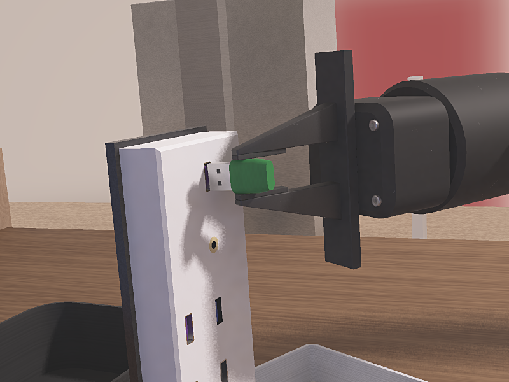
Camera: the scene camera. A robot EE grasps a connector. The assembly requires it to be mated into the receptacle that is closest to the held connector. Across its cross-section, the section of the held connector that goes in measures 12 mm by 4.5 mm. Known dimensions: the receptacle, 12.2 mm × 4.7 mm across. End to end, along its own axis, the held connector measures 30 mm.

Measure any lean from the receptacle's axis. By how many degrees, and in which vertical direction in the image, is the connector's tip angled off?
1.9° down
